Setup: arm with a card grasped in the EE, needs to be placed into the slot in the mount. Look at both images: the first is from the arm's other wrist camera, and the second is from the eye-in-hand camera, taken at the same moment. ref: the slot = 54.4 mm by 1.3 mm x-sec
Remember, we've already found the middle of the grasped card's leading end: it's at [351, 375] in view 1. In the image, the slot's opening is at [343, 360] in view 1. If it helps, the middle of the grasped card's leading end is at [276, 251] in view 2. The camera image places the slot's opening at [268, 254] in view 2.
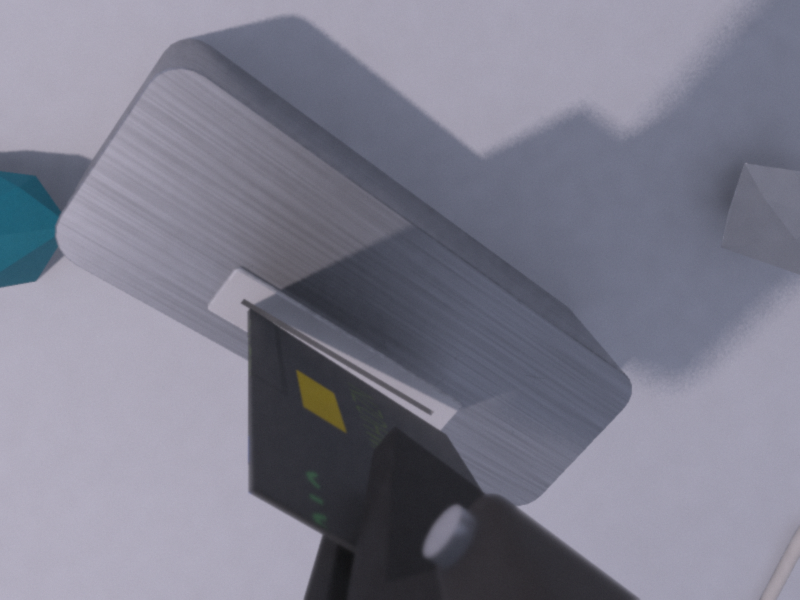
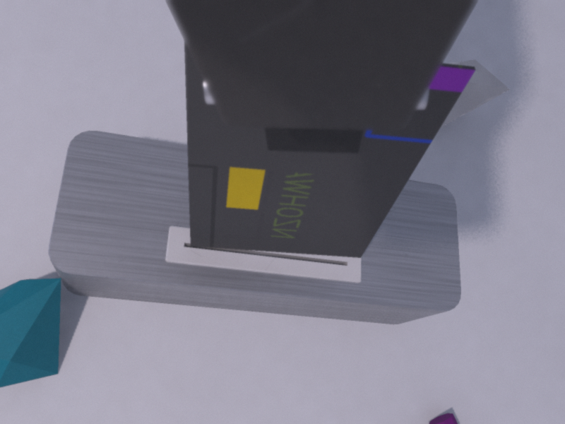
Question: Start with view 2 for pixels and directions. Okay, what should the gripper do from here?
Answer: Swing the card's rear end 7.4° right and 10.7° down in the image, pivoting on its tip. Move the card 1.4 mm left. Then slide it straight in.
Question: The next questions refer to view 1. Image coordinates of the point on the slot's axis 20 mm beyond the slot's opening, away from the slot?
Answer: [355, 409]
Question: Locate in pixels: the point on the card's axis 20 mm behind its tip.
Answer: [363, 406]
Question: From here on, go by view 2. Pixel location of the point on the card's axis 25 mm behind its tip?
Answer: [287, 213]
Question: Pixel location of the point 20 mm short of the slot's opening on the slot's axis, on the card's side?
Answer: [285, 238]
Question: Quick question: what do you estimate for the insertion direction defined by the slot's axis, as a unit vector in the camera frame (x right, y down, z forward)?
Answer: [-0.26, 0.31, 0.92]
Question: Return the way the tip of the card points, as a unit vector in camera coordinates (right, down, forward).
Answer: [-0.13, 0.48, 0.87]
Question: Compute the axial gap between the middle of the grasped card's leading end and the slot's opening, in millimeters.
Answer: 5.2 mm
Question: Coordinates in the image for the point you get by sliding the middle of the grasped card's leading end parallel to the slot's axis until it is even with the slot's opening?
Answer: [272, 254]
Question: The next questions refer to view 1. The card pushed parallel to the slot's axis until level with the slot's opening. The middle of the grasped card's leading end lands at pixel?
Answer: [348, 363]
